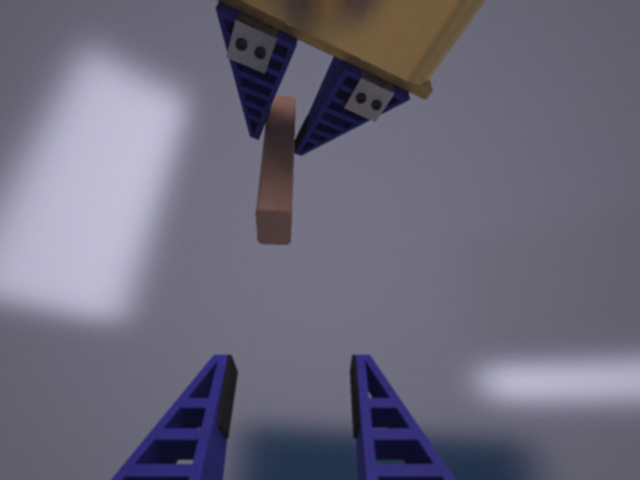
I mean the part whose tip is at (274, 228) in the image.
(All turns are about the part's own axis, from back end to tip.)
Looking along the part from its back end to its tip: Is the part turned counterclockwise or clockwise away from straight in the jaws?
clockwise

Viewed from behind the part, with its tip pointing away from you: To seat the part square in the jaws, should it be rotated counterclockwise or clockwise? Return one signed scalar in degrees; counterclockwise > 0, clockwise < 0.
19.4

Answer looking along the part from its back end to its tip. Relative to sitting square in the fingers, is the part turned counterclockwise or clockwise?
clockwise

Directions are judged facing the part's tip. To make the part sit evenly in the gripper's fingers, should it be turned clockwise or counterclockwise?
clockwise

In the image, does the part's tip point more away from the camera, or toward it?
toward
